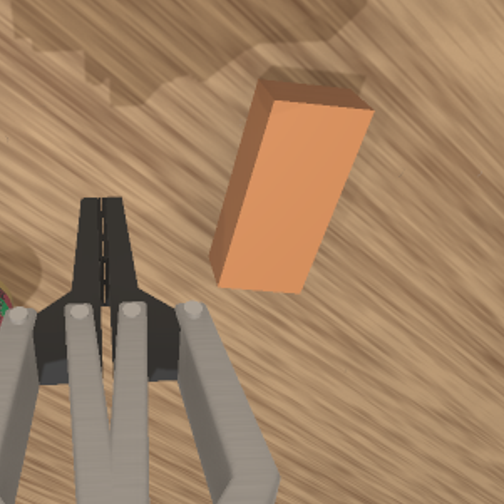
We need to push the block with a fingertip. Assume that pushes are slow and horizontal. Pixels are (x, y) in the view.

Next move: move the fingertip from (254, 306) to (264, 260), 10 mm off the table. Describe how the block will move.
It slides along with almost no turn.
